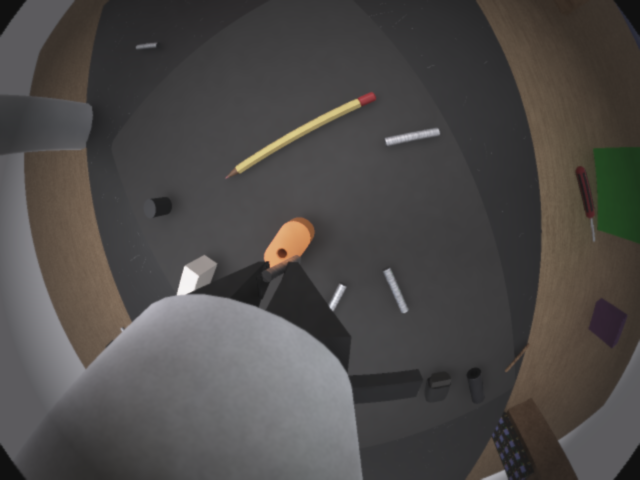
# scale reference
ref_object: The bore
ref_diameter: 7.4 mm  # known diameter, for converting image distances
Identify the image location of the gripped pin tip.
[296, 259]
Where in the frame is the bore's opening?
[282, 253]
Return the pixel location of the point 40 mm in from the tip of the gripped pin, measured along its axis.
[269, 274]
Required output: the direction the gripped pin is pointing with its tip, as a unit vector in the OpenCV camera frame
[0.30, -0.14, 0.94]
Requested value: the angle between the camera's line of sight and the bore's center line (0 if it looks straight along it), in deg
23 deg
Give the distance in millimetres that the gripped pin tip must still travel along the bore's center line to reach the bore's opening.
1 mm
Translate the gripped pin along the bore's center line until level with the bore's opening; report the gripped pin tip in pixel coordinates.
[297, 259]
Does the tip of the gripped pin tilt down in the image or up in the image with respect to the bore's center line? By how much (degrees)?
Down, 5 deg
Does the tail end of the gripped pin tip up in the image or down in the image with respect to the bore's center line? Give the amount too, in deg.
Up, 5 deg
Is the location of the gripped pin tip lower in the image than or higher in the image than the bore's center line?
Lower
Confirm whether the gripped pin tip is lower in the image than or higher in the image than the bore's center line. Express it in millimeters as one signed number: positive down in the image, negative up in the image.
4
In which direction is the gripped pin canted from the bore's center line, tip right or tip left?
Right
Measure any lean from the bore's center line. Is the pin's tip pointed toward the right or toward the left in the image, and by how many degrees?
Toward the right, 11°
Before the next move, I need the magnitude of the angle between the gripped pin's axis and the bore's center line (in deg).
12 deg
